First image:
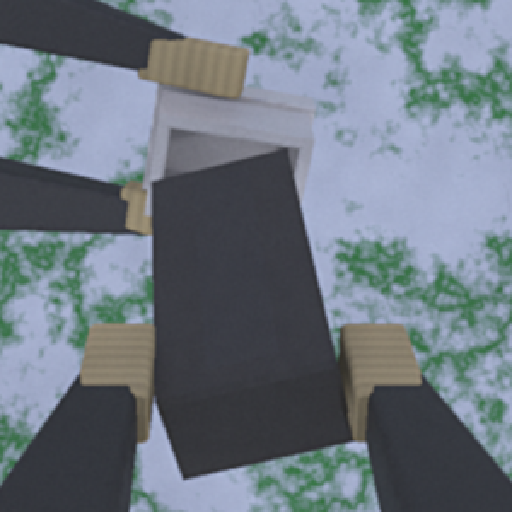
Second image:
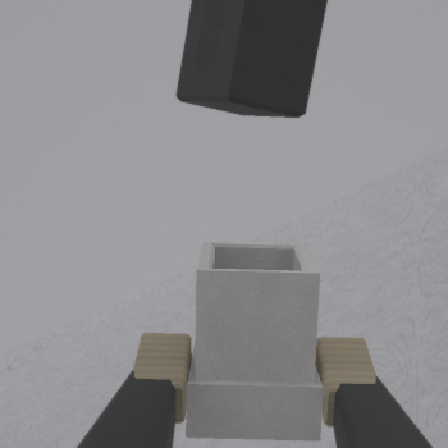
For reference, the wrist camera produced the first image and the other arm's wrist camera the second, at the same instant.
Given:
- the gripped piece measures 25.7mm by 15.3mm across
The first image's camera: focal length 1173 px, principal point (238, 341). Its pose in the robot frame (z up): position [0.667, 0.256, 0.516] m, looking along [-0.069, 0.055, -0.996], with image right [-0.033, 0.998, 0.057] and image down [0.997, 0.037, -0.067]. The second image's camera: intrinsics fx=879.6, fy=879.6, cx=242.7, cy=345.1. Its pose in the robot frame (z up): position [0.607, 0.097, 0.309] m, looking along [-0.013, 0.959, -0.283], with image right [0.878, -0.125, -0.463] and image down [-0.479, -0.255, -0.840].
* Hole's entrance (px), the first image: (228, 177)
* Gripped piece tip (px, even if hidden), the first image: (228, 198)
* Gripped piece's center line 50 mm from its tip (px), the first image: (248, 354)
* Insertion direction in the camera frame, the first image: [-0.02, -0.43, 0.90]
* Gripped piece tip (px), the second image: (236, 109)
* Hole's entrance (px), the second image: (256, 256)
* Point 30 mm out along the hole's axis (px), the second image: (261, 96)
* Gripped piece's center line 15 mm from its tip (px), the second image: (251, 26)
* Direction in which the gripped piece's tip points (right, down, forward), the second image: [-0.18, 0.97, 0.19]
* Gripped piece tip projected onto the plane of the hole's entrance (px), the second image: (233, 256)
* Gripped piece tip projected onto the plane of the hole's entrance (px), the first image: (227, 156)

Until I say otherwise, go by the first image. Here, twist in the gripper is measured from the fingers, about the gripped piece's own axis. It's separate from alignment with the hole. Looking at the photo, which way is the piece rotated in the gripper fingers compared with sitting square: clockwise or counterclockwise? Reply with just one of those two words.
counterclockwise

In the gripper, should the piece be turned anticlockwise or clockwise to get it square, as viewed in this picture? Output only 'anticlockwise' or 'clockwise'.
clockwise

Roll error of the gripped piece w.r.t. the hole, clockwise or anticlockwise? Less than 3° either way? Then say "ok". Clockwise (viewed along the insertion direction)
Anticlockwise

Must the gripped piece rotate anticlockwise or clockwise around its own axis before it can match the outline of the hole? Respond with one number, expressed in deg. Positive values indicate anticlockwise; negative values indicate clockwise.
-24

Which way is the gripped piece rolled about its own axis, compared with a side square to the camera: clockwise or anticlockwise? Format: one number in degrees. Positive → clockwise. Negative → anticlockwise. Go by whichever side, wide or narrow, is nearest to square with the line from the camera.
-7

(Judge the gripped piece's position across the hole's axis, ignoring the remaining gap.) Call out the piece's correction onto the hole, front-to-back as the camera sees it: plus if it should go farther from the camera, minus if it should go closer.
+5 mm

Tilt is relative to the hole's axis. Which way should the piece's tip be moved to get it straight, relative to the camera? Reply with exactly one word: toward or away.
away

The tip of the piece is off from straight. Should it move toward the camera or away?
away

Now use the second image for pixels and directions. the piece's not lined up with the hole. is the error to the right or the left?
to the left
